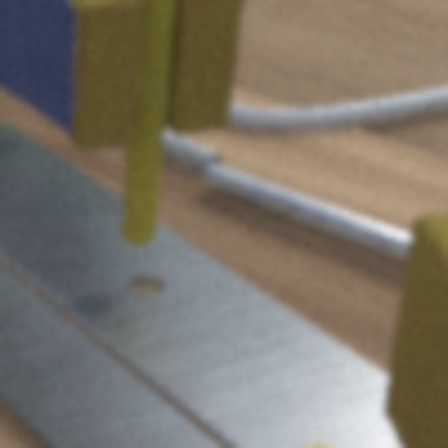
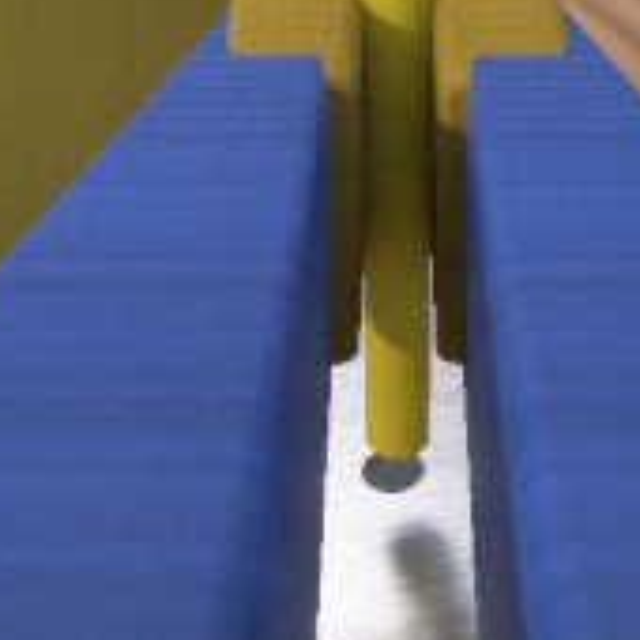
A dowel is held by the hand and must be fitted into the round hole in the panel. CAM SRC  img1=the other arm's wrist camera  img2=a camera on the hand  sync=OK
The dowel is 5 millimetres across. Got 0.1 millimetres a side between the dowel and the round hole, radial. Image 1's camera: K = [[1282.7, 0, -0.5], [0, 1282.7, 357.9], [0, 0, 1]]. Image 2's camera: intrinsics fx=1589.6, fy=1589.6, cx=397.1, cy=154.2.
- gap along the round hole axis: 6 mm
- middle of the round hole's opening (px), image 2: [393, 469]
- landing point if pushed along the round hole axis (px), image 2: [402, 497]
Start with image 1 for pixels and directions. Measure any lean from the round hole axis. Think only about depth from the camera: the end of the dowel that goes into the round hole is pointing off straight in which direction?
Away from the camera
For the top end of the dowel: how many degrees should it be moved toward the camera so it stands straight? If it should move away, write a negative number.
-7°
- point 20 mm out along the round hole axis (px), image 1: [161, 154]
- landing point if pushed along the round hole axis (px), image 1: [134, 275]
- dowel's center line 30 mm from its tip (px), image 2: [397, 93]
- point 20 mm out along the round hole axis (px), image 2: [373, 272]
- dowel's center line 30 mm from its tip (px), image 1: [152, 44]
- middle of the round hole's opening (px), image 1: [147, 284]
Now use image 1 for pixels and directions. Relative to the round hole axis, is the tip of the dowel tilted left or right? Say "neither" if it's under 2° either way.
neither
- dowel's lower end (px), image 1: [138, 240]
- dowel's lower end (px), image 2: [397, 446]
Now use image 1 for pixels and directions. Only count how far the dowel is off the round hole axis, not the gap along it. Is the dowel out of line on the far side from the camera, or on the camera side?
On the far side from the camera, 3 mm.
